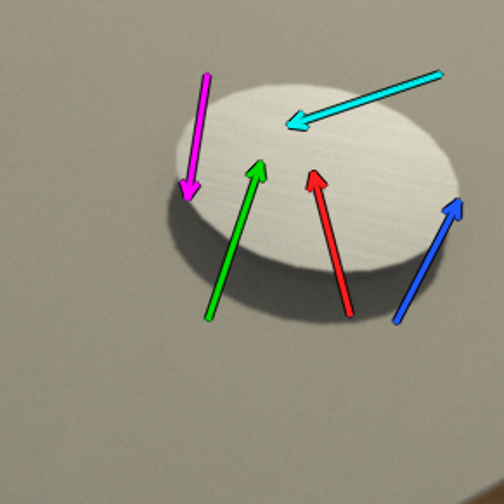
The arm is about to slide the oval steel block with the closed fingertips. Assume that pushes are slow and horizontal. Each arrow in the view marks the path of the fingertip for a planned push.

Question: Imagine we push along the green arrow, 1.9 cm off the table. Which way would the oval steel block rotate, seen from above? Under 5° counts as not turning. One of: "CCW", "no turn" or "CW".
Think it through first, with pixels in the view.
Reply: The push goes from (208, 318) to (260, 164).
In the view, it goes mostly up.
The center of mass is at (316, 184).
The push's line passes left of the center of mass.
Pushing up, left of the center of mass, turns it clockwise.
Answer: CW
